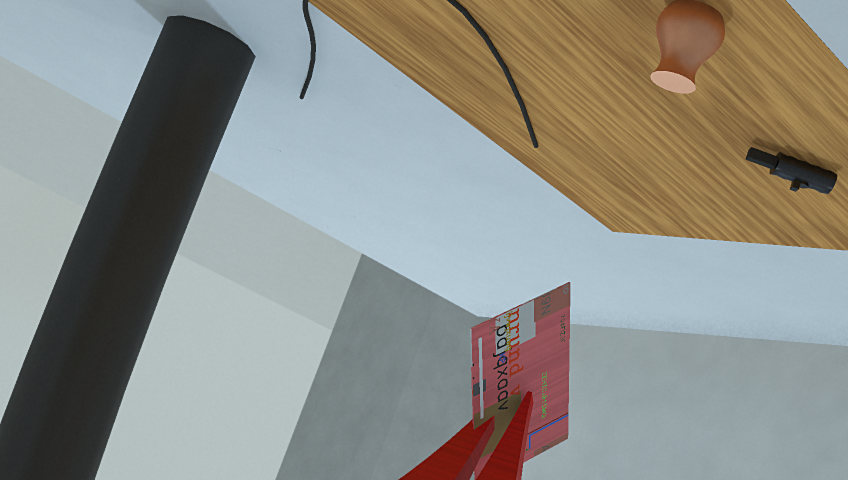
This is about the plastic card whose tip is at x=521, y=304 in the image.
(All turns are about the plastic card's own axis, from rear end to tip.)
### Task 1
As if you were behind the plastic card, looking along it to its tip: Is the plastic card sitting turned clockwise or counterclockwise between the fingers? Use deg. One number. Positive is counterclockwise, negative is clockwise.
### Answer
25
